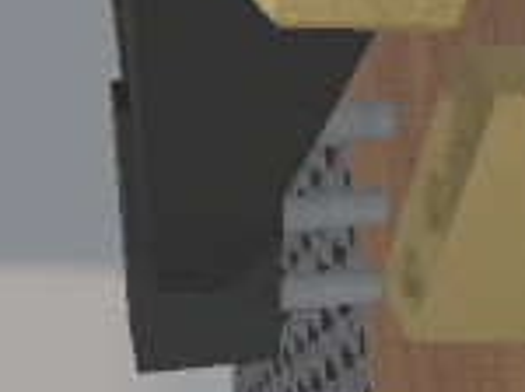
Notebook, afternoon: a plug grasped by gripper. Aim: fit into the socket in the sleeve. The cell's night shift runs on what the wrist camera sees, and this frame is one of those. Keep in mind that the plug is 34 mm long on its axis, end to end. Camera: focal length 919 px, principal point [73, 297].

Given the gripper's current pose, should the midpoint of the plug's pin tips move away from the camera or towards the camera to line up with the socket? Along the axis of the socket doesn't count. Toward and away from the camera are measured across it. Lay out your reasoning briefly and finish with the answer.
Leading end at [381, 205], socket at [431, 201]
Gap along the axis ≈ 5.8 mm
Pushed straight in, it lands at [424, 205]
Its miss has a component of 6.2 px away from the camera
Scale that way ≈ 3.11 px/mm
Offset = 6.2 / 3.11 = 2.0 mm
=> Towards
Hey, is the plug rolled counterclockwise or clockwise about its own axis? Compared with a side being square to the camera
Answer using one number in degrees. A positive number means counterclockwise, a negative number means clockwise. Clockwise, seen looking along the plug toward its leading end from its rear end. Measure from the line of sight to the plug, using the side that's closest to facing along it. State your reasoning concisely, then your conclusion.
Across its leading end, its midline runs from [374, 297] to [389, 101]
Square to the camera, that would run from [390, 311] to [372, 97]
So it's rolled about 26° clockwise
=> -26
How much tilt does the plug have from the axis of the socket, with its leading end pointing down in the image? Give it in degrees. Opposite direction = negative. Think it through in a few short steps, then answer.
Leading end at [381, 205]
30 mm back along its center line: [155, 228]
If it were straight, that would be at [155, 200]
The difference has a component of 28.0 px down in the image
At about 7.6 px/mm, that's 28.0 / 7.6 = 3.7 mm
Its rear end leans asin(3.7 / 30) = 7° that way, so its leading end points up in the image
=> -7
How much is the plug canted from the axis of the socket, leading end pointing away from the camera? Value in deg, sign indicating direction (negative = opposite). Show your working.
If it were straight, the plug would be seen about 70° from end-on
It's seen about 72° from end-on
Its rear end leans 72 - 70 = 2° away from the camera, so its leading end points towards the camera
=> -2
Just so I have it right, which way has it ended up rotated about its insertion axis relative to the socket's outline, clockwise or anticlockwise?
Anticlockwise
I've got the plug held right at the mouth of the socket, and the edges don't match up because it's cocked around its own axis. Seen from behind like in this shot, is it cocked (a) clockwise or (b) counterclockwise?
b
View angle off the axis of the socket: 67°
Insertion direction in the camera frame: [1.00, 0.02, 0.03]
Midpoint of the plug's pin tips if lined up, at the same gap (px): [387, 200]
